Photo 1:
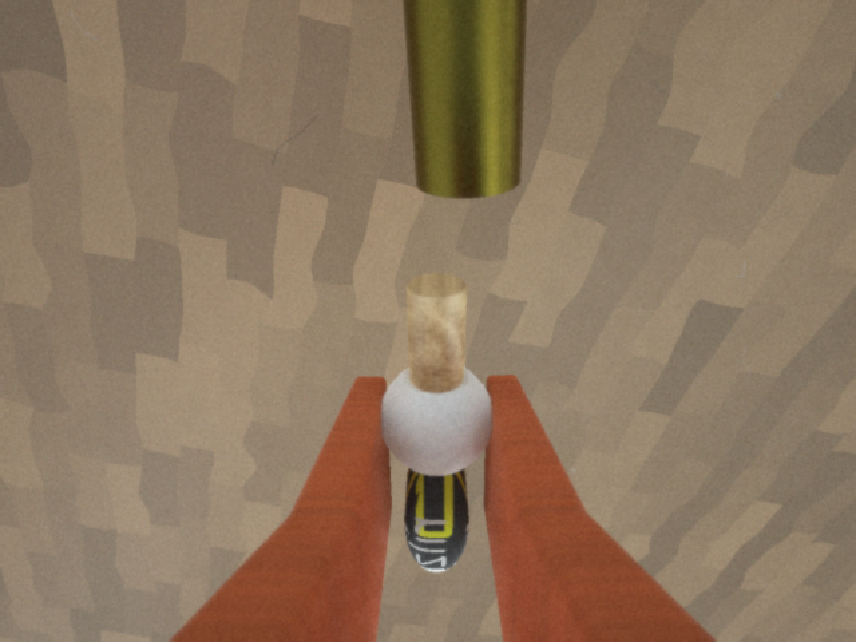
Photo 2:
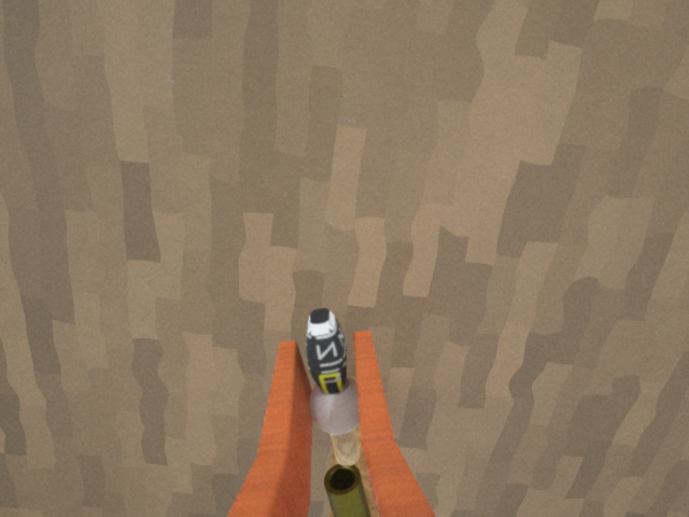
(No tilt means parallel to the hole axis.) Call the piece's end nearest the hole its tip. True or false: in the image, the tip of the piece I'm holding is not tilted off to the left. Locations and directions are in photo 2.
False
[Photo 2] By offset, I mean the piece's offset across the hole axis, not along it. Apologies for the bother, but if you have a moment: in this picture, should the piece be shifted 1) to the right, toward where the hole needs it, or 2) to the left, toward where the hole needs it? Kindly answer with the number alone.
2
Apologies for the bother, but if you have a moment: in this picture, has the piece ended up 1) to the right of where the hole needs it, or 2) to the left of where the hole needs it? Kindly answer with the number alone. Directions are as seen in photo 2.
1
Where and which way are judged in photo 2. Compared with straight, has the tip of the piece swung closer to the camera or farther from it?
farther
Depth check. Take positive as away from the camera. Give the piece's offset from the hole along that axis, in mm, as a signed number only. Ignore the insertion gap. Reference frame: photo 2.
-3.4
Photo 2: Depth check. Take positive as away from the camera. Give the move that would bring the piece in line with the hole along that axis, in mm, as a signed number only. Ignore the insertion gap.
+3.4
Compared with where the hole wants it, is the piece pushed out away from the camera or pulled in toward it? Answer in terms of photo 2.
Pulled in
